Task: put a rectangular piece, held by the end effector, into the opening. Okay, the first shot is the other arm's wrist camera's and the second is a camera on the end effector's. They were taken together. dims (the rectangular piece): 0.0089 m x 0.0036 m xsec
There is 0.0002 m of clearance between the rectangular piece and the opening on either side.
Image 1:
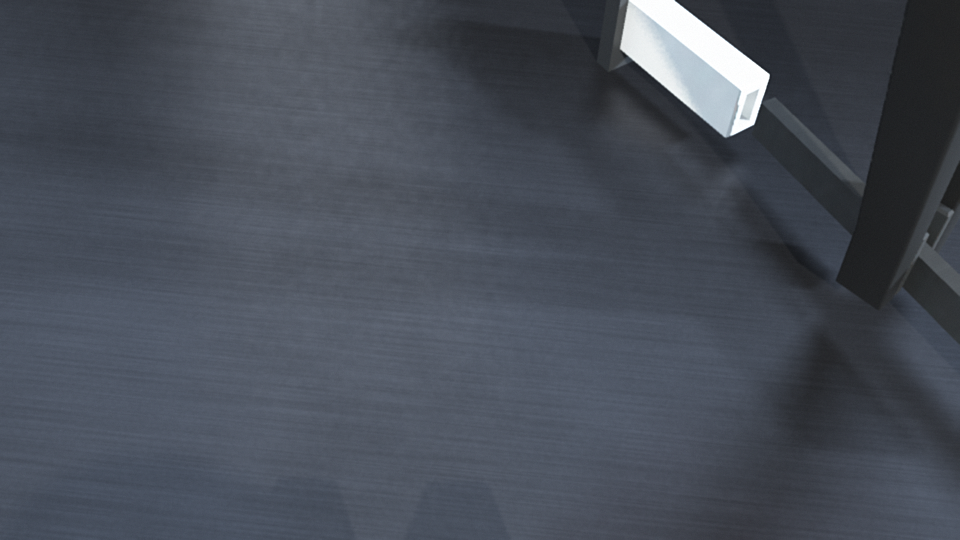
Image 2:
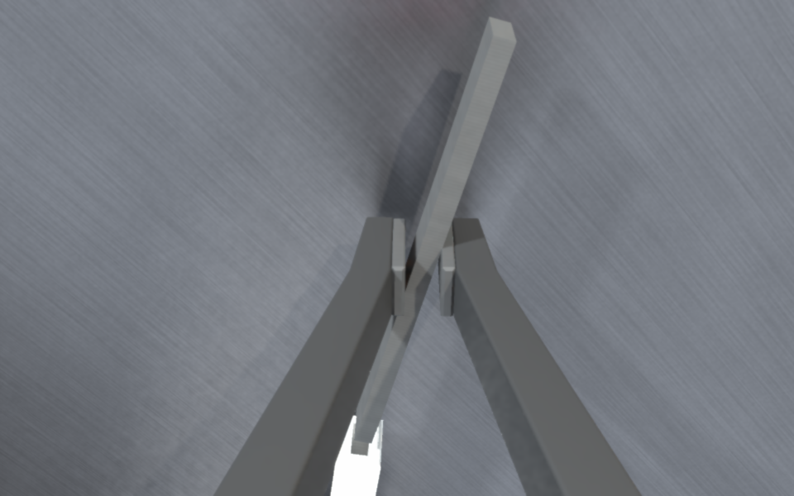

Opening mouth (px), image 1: (748, 107)
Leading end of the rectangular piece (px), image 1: (763, 116)
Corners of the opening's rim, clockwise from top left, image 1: (746, 94), (760, 87), (749, 120), (736, 127)
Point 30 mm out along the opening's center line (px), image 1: (854, 193)
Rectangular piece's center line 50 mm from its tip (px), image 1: (930, 281)
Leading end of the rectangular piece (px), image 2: (364, 426)
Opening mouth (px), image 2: (361, 438)
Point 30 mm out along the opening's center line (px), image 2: (382, 319)
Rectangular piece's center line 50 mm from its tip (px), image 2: (437, 215)
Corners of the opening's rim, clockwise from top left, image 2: (353, 421), (372, 424), (370, 456), (350, 454)
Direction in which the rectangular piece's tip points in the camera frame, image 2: [-0.27, 0.82, 0.51]
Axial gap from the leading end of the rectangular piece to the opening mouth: 4.2 mm
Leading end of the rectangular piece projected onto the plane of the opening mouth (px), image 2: (361, 442)
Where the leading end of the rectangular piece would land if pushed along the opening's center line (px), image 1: (749, 104)
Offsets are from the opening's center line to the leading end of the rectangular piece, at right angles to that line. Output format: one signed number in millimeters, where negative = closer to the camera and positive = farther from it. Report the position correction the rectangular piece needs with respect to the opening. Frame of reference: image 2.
0.9
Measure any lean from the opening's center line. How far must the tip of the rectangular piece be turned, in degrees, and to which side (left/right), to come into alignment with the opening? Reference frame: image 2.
7 degrees, right
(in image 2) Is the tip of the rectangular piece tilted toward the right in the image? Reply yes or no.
no
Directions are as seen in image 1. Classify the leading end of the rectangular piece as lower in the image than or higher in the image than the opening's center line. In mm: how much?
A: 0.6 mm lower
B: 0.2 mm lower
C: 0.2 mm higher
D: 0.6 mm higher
D
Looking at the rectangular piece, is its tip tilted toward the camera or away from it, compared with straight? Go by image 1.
away
